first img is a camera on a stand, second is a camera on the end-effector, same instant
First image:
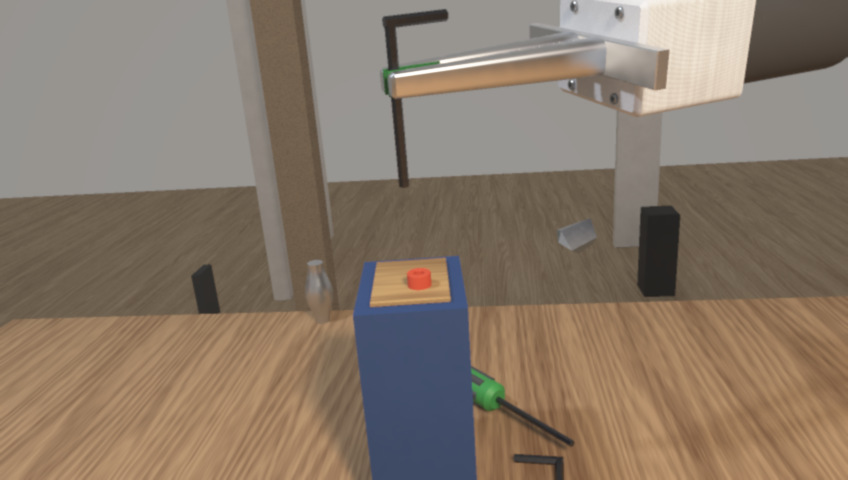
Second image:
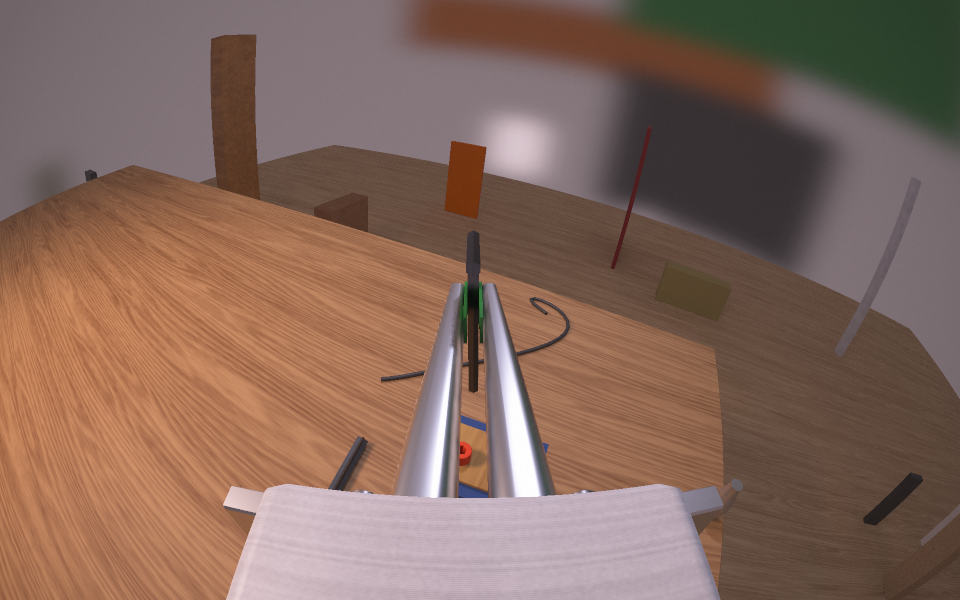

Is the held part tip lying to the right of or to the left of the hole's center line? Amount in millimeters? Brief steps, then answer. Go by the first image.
Tip at x=404, y=186, hole at x=418, y=272
Gap along the axis ≈ 41.2 mm
Pushed straight in, it lands at x=411, y=272
Its miss has a component of 7.3 px to the left
Scale that way ≈ 2.15 px/mm
Offset = 7.3 / 2.15 = 3.4 mm
So: 3.4 mm left
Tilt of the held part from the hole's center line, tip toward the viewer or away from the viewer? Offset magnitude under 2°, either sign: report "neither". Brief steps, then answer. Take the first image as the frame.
If it were straight, the held part would be seen about 76° from end-on
It's seen about 69° from end-on
Its back end leans 76 - 69 = 7° toward the viewer, so its tip points away from the viewer
So: Away
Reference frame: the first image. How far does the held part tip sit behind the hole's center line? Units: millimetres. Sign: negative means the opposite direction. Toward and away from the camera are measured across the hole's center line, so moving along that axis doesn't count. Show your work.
The first image: tip at x=404, y=186, hole at x=418, y=272
The second image: tip at x=473, y=389, hole at x=461, y=449
Let g be the gap along the axis, d the offset away from the first image's camera, and s the offset to the right in the first image
s ≈ -3.4 mm
In the first image it looks 38.3 mm out along the axis: 0.93 g + 0.37 d = 38.3
In the second image it looks 1.0 mm across the axis (right is positive): 0.98 d - 0.21 s = 1.0
Solving: g = 41.1 mm, d = 0.3 mm
So: 0.3
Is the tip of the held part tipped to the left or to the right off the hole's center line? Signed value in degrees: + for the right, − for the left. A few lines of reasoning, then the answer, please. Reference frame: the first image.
Tip at x=404, y=186
50 mm back along its center line: x=394, y=72
If it were straight, that would be at x=394, y=70
The difference has a component of 0.6 px to the left
At about 2.42 px/mm, that's 0.6 / 2.42 = 0.2 mm
Its back end leans asin(0.2 / 50) = 0° that way
So: 0
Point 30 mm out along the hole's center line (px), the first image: x=413, y=210
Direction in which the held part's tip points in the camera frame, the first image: [0.07, 0.89, 0.45]
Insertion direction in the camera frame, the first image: [0.07, 0.94, 0.33]
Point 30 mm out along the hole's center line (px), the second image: x=467, y=411
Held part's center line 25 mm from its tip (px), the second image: x=473, y=343
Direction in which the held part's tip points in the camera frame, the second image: [0.00, 0.87, 0.49]
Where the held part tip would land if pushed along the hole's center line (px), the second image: x=464, y=444
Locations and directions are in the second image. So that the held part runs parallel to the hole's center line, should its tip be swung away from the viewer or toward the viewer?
Away
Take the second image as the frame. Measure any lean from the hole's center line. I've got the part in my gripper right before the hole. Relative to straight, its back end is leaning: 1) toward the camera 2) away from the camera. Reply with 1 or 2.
2
